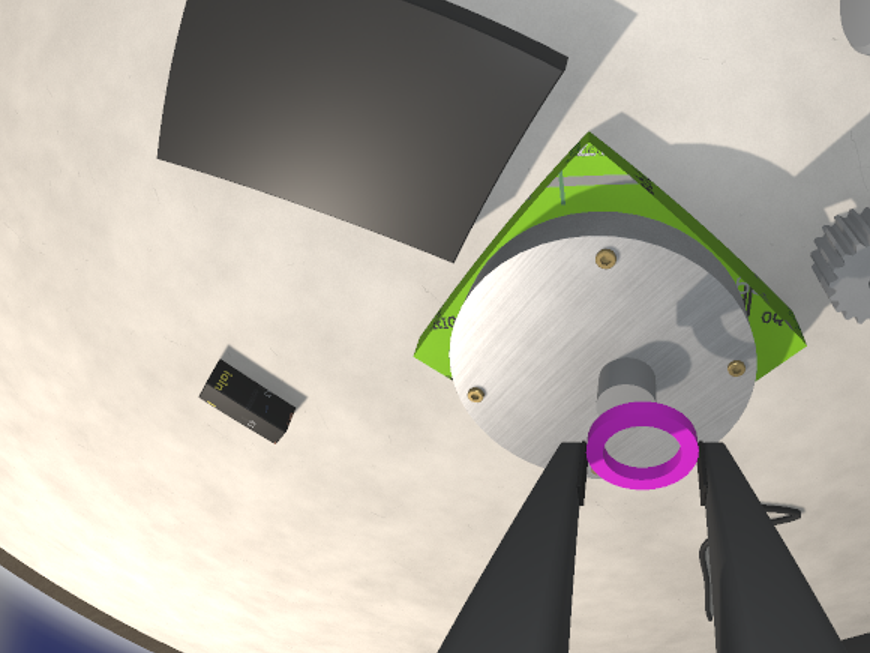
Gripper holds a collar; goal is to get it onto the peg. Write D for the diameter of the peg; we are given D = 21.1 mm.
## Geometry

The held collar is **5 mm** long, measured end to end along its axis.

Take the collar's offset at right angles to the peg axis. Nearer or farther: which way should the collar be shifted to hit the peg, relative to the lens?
Farther
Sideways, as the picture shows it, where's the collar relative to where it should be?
Too far right
